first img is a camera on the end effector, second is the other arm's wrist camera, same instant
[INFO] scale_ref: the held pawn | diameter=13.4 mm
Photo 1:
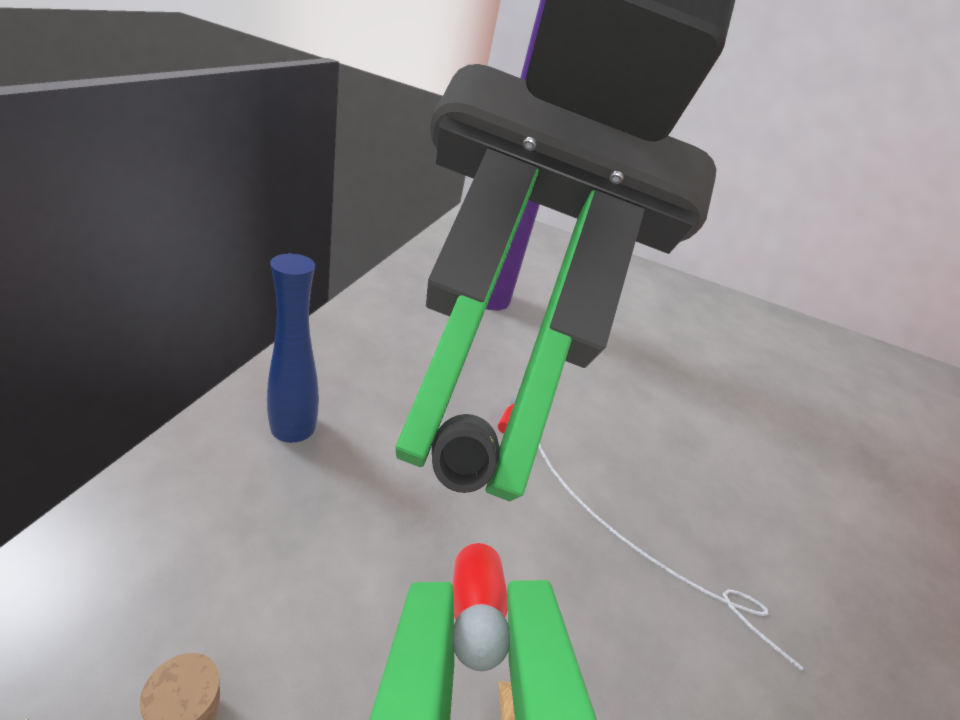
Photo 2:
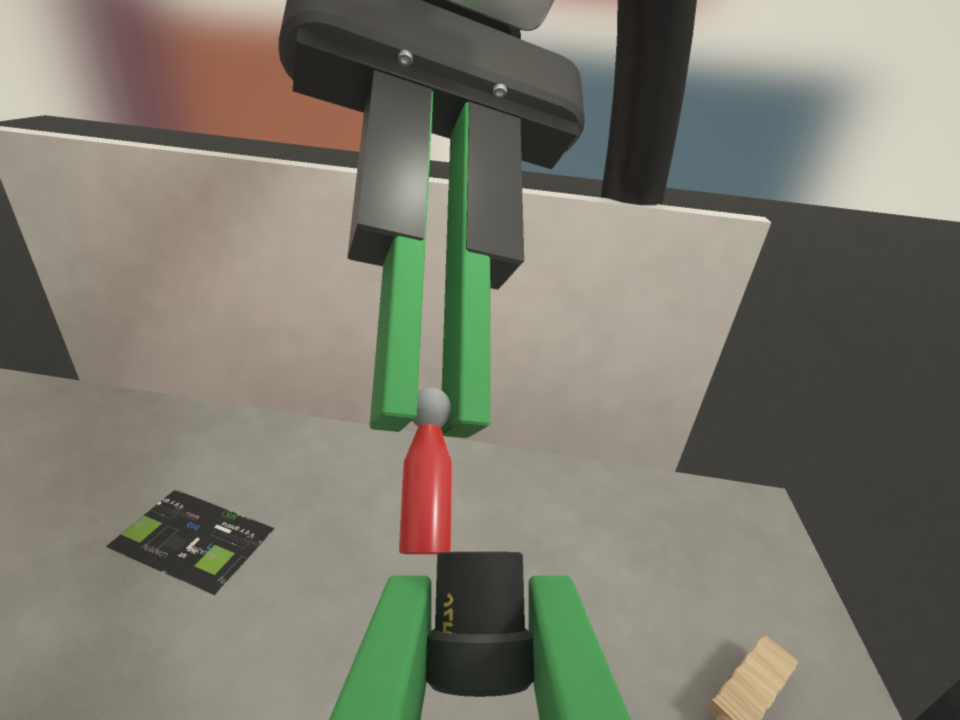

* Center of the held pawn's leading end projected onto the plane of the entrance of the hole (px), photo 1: (478, 566)
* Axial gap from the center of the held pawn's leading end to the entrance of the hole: 0.3 mm
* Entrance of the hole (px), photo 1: (464, 460)
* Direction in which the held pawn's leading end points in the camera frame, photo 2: [0.00, 0.94, -0.34]

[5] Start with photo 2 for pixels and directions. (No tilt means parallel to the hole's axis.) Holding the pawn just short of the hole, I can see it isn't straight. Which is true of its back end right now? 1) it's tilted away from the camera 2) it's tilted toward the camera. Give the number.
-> 2

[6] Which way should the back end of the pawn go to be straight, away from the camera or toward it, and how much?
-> Away from the camera, 2.2 degrees.

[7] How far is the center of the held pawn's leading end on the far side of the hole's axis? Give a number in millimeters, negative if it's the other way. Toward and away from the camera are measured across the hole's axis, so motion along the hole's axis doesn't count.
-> 26.8

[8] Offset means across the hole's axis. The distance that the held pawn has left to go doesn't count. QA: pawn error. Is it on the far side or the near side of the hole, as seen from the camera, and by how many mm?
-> Far side, 26.8 mm
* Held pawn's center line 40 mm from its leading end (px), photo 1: (481, 641)
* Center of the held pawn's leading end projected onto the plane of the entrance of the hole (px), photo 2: (424, 555)
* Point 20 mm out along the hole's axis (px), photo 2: (479, 457)
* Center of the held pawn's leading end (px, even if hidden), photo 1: (478, 566)
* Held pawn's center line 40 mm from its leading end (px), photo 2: (429, 402)
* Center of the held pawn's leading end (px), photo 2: (424, 553)
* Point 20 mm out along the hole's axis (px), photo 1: (462, 477)
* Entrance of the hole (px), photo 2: (479, 552)
